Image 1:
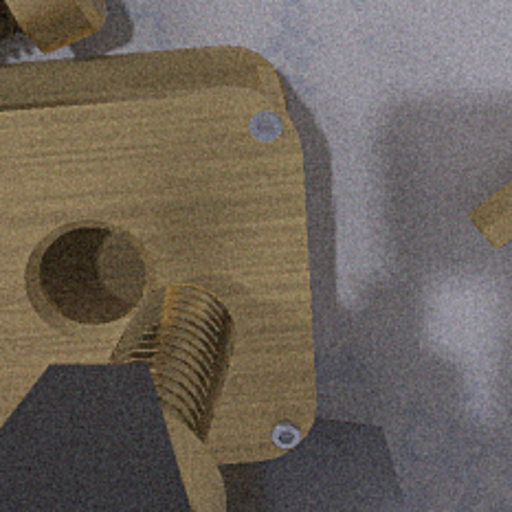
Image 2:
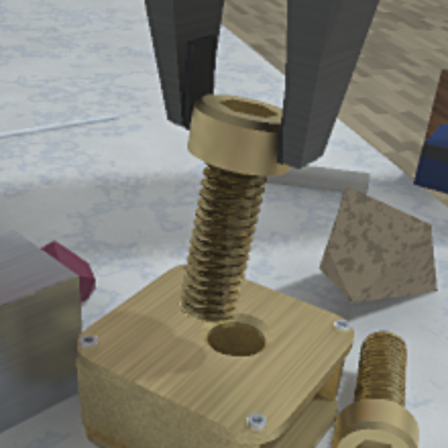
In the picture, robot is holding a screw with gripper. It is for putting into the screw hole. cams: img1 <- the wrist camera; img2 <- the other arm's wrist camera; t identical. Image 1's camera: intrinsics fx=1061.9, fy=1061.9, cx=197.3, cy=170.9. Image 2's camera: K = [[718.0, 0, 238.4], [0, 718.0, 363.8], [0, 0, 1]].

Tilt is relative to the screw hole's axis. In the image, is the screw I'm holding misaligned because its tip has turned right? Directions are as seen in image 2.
No
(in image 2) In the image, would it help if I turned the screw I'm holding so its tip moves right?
Yes
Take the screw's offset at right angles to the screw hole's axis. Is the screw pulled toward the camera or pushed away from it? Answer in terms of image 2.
pulled
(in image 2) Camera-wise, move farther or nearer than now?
Farther
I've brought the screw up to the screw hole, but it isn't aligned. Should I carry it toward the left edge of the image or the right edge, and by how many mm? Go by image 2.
The right edge, 9 mm
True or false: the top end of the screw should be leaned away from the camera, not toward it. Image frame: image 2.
False
